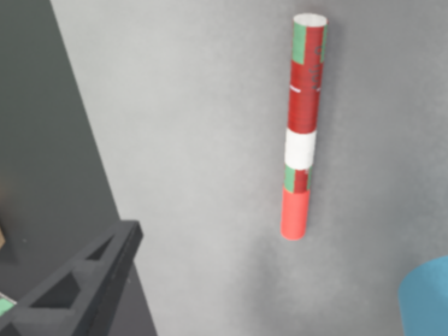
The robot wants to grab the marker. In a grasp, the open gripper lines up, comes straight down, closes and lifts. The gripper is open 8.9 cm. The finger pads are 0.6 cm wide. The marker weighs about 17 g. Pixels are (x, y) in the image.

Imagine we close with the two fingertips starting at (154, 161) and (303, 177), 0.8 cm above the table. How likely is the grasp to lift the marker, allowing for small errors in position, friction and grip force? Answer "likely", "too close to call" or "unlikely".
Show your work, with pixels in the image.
Way in: a finger hits the marker at (303, 188).
Answer: unlikely
